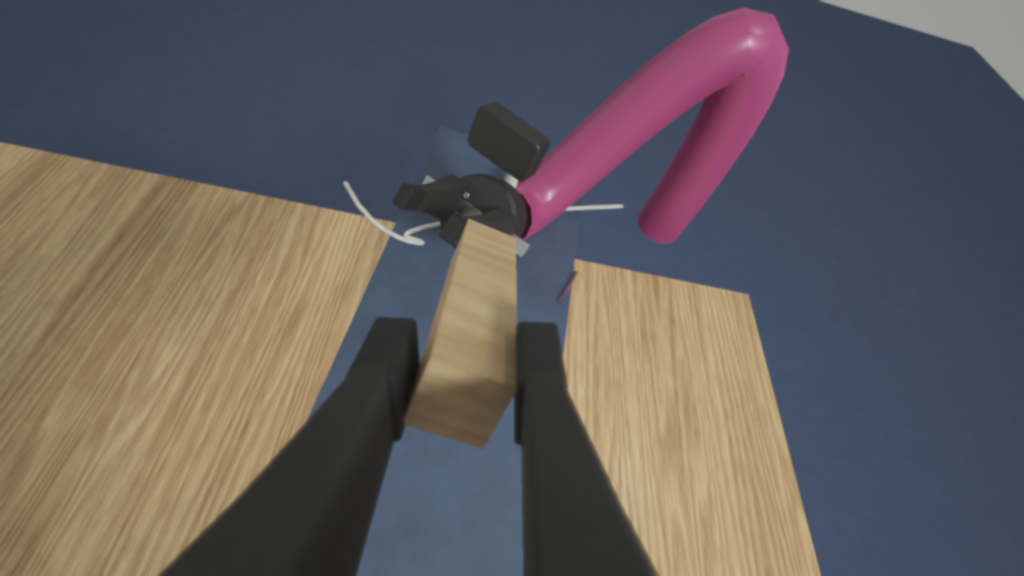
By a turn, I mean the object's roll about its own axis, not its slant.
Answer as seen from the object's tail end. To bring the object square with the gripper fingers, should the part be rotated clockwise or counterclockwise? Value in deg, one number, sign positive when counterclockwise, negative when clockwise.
+21.4
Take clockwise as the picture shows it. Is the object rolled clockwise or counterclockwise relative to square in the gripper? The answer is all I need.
clockwise
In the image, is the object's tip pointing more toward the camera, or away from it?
away
